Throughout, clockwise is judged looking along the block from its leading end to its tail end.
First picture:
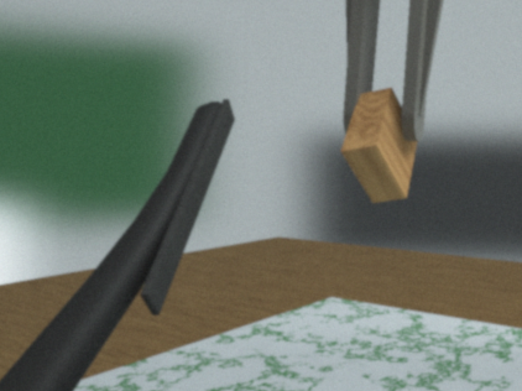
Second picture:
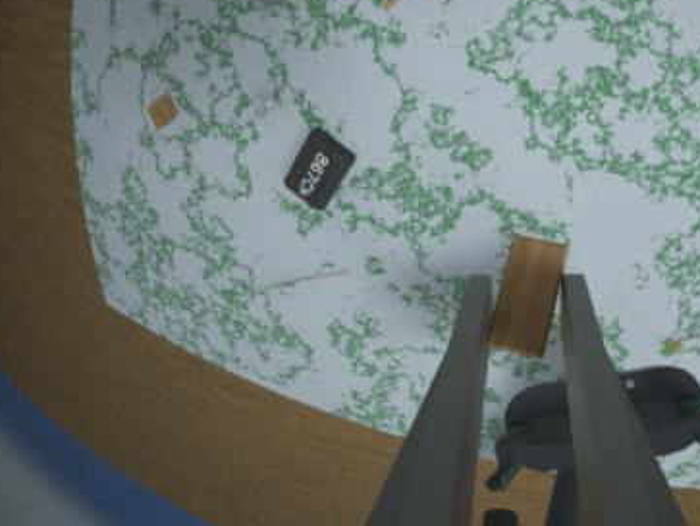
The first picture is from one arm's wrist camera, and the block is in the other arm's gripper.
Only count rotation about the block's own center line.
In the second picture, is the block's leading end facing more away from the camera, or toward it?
away
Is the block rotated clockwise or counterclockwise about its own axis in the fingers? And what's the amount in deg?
counterclockwise, 13.5°
